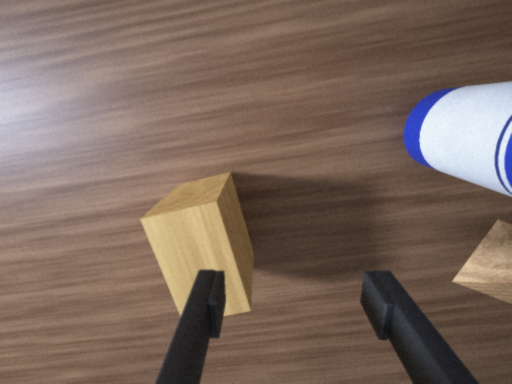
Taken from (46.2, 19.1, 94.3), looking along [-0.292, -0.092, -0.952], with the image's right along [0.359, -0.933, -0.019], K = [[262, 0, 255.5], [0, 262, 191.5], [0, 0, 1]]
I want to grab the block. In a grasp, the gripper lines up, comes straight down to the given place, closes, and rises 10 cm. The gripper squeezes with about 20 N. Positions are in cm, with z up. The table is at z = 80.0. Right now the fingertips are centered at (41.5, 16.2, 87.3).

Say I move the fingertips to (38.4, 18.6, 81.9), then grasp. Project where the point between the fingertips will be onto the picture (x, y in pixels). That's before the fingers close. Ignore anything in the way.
(217, 253)

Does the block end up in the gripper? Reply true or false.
true

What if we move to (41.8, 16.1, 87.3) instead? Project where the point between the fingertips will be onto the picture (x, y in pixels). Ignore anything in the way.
(299, 279)

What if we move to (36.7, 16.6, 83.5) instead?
(239, 309)
